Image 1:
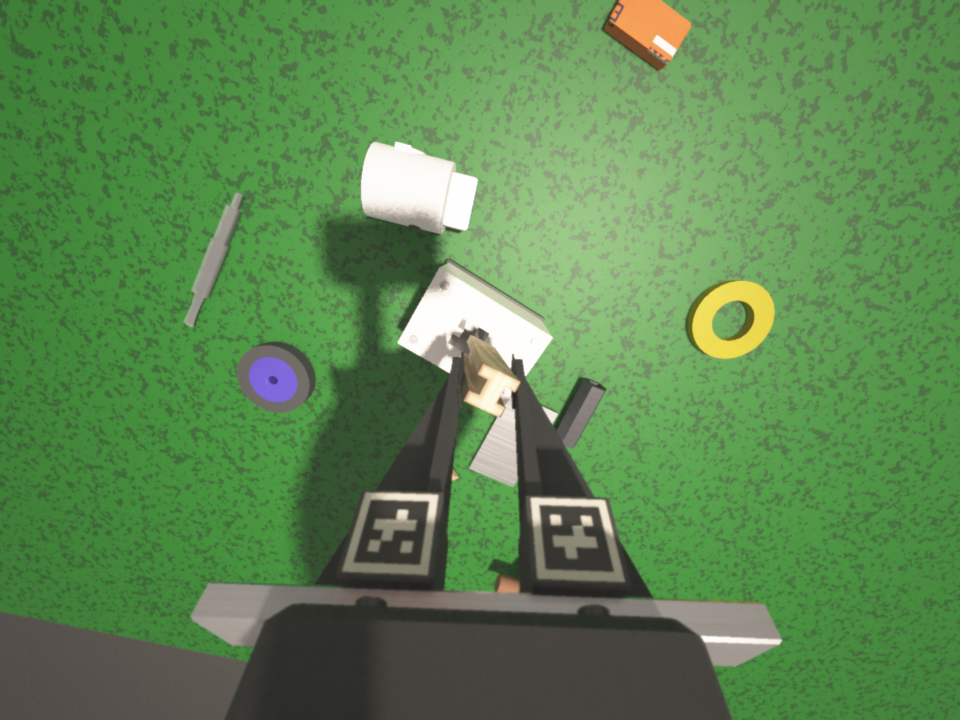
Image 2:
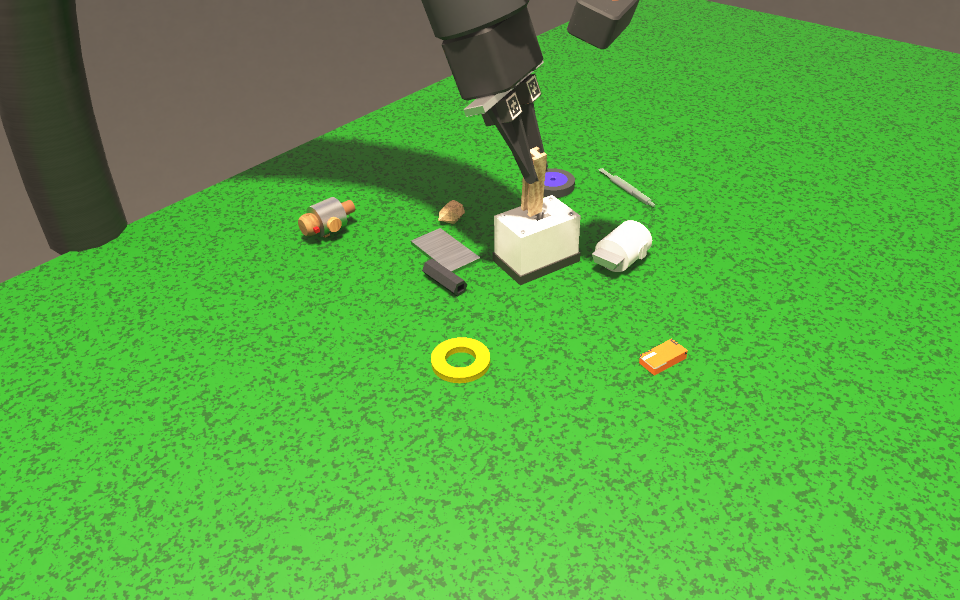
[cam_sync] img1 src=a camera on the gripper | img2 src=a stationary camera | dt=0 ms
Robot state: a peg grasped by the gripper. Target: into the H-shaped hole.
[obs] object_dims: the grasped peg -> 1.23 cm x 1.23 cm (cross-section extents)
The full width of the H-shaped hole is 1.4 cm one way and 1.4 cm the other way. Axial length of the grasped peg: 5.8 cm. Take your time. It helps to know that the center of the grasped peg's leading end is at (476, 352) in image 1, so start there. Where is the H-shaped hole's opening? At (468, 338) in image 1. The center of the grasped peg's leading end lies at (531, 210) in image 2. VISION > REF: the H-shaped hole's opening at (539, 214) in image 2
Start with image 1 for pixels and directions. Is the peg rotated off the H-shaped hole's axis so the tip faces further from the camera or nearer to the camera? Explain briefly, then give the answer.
Tip at (476, 352)
50 mm back along its center line: (489, 384)
If it were straight, that would be at (470, 399)
The difference has a component of 17.1 px nearer to the camera
At about 2.95 px/mm, that's 17.1 / 2.95 = 5.8 mm
Its tail end leans asin(5.8 / 50) = 7° that way, so its tip points further from the camera
Answer: Further

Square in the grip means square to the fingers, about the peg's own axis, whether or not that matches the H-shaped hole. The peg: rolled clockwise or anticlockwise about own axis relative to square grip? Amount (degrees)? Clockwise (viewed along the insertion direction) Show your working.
Across its tip, its midline runs from (470, 363) to (481, 342)
Square in the fingers, that would run from (476, 364) to (476, 340)
So it's rolled about 26° clockwise
Answer: 26° clockwise

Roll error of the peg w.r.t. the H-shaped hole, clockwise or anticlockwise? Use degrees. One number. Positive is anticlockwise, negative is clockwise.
4

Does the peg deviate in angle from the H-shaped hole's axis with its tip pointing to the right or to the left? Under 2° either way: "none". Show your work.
Tip at (476, 352)
50 mm back along its center line: (489, 384)
If it were straight, that would be at (470, 399)
The difference has a component of 15.9 px to the right
At about 3.2 px/mm, that's 15.9 / 3.2 = 5.0 mm
Its tail end leans asin(5.0 / 50) = 6° that way, so its tip points to the left
Answer: Left

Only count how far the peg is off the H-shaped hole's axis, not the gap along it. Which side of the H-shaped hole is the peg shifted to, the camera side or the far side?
The far side, 4.9 mm.

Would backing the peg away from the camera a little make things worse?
Yes
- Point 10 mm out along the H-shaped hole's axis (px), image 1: (466, 344)
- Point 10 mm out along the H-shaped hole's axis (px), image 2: (539, 203)
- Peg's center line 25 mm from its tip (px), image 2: (533, 186)
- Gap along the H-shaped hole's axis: 3.8 mm
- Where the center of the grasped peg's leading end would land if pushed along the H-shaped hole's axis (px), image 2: (531, 214)
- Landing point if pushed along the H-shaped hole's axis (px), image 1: (476, 350)
